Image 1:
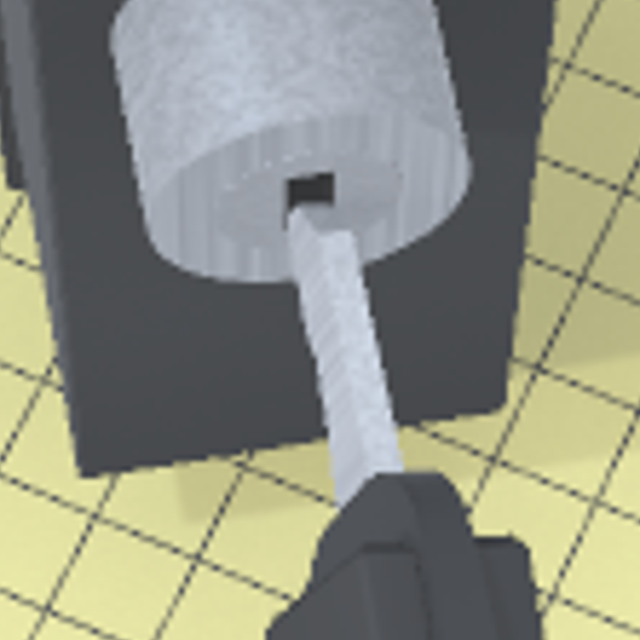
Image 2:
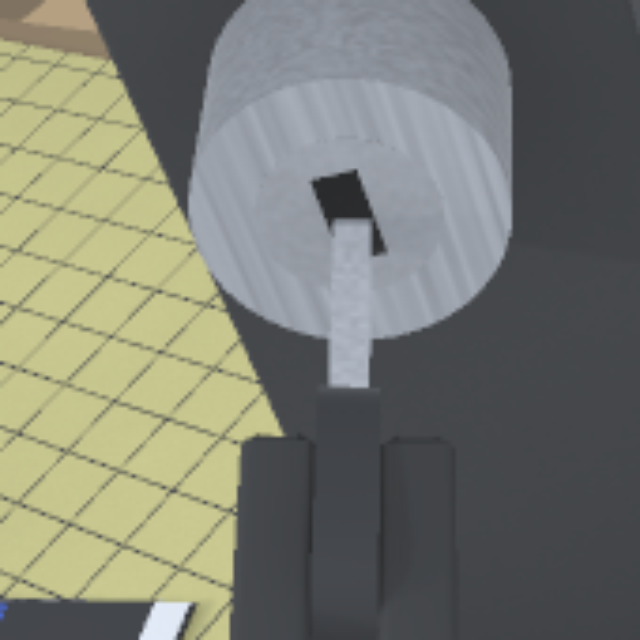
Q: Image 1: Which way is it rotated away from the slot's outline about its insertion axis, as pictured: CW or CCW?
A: CW

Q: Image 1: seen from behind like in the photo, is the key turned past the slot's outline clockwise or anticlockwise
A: clockwise

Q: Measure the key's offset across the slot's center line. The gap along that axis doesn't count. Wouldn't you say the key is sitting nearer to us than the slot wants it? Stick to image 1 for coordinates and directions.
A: No

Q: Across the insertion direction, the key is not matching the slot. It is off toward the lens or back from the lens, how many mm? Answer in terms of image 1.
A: Back from the lens, 0.8 mm.

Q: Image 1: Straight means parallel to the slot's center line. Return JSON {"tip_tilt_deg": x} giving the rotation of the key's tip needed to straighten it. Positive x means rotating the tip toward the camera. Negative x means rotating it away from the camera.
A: {"tip_tilt_deg": -4}

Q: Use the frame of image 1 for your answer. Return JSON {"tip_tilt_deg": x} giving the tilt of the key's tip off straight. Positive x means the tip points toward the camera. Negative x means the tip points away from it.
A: {"tip_tilt_deg": 4}
